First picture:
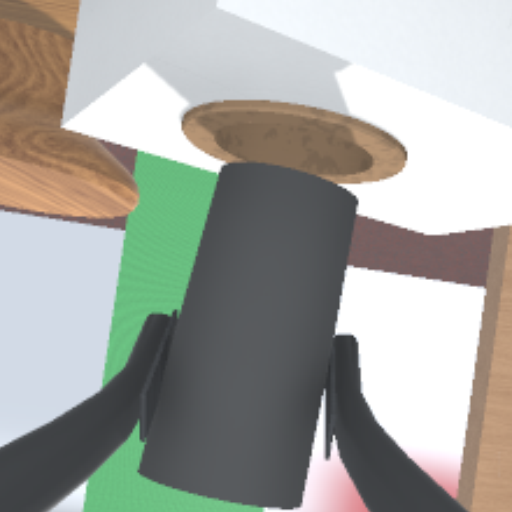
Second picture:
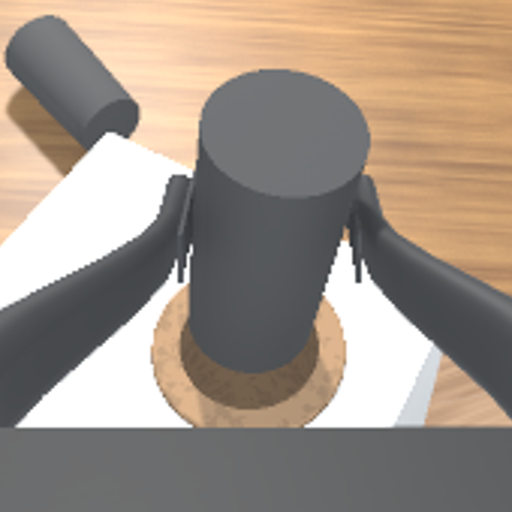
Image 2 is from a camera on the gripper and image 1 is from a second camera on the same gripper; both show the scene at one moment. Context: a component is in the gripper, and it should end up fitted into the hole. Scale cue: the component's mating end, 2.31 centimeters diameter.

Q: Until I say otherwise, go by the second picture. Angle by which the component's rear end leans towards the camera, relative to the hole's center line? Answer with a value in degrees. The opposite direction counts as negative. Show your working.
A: If it were straight, the component would be seen about 33° from end-on
It's seen about 34° from end-on
Its rear end leans 34 - 33 = 1° further from the camera, so its leading end points nearer to the camera
Final answer: -1

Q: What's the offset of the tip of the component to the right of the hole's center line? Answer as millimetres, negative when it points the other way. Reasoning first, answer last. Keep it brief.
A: Leading end at (250, 315), hole at (249, 343)
Gap along the axis ≈ 4.7 mm
Pushed straight in, it lands at (249, 331)
Its miss has a component of 0.6 px to the left
Scale that way ≈ 5.88 px/mm
Offset = 0.6 / 5.88 = 0.1 mm
Final answer: -0.1

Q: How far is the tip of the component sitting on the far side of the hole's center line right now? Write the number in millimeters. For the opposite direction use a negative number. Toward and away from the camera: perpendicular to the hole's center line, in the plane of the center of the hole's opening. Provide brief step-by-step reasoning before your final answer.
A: The second picture: leading end at (250, 315), hole at (249, 343)
The first picture: leading end at (289, 187), hole at (294, 151)
Let g be the gap along the axis, d the offset away from the second picture's camera, and s the offset to the right in the second picture
s ≈ -0.1 mm
In the second picture it looks 4.4 mm out along the axis: 0.53 g + 0.85 d = 4.4
In the first picture it looks 5.1 mm out along the axis: 0.96 g + 0.28 d = 5.1
Solving: g = 4.6 mm, d = 2.3 mm
Final answer: 2.3

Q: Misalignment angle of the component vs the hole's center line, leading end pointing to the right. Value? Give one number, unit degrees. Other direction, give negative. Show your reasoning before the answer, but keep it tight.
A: Leading end at (250, 315)
30 mm back along its center line: (271, 201)
If it were straight, that would be at (256, 200)
The difference has a component of 15.9 px to the right
At about 6.64 px/mm, that's 15.9 / 6.64 = 2.4 mm
Its rear end leans asin(2.4 / 30) = 5° that way, so its leading end points to the left
Final answer: -5
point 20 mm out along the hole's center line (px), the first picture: (274, 286)
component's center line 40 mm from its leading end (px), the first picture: (229, 449)
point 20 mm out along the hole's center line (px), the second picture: (253, 272)
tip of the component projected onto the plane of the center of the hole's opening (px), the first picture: (294, 156)

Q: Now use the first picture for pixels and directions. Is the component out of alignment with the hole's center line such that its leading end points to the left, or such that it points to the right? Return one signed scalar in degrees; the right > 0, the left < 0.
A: 5

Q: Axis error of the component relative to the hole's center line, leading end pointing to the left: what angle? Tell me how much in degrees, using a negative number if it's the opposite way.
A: -5
